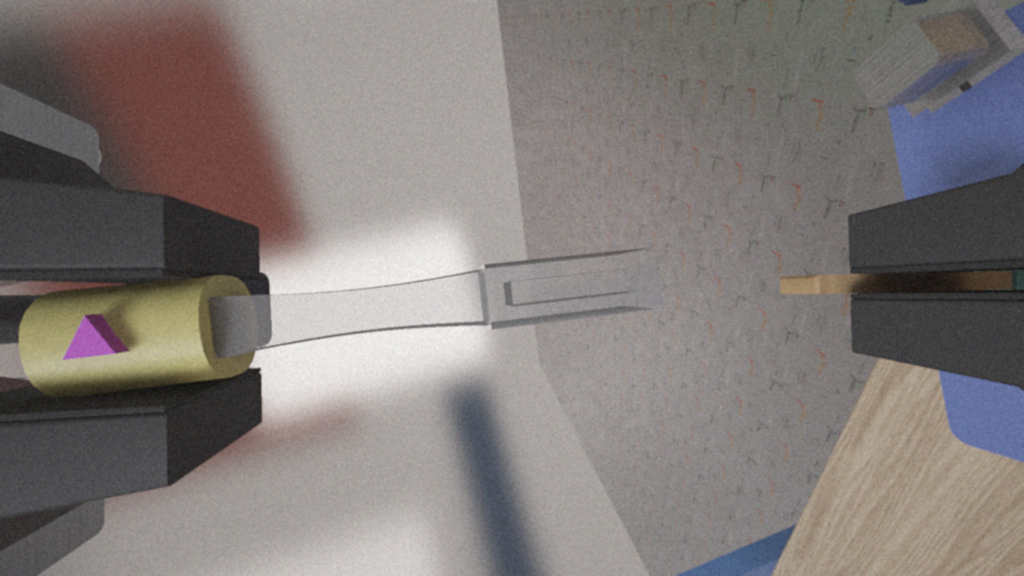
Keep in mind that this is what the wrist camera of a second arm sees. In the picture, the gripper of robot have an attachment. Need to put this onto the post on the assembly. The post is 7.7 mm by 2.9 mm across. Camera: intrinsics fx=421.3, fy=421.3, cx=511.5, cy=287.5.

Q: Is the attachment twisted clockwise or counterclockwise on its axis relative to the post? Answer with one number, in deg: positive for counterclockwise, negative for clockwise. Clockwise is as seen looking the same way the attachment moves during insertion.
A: 0.0

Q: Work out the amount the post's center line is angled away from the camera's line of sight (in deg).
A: 47.5

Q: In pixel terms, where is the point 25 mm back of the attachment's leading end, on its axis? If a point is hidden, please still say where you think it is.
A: (475, 297)

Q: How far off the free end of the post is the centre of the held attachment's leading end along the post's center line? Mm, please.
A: 26.8 mm

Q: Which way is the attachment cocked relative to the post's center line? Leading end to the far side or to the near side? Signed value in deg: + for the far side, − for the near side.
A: -0.1

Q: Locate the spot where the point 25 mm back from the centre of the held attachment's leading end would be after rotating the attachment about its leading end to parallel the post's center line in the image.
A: (474, 282)

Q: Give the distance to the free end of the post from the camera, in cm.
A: 8.2 cm

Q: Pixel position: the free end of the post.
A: (796, 284)

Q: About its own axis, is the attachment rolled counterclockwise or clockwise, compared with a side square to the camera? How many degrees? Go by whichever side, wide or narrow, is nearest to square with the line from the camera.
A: 1.0 degrees clockwise

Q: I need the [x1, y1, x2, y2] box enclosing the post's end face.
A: [780, 278, 814, 291]

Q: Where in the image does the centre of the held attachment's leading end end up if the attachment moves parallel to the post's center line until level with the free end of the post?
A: (795, 276)

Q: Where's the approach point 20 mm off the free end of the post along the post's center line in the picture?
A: (681, 287)

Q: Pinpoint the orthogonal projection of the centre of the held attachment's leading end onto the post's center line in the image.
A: (639, 288)

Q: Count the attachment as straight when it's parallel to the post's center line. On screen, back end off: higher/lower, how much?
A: Lower, 5.1°

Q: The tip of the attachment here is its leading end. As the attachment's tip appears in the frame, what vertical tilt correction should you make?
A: Tip tilted down

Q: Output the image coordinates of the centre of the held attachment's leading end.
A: (639, 279)

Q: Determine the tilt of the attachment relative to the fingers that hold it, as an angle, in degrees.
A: 5.1

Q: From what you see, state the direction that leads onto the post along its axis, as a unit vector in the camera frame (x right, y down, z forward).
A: [0.99, -0.02, 0.15]

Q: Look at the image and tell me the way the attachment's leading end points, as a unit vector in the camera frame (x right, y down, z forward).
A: [0.98, -0.11, 0.15]

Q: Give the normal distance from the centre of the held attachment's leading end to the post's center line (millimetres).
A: 1.4
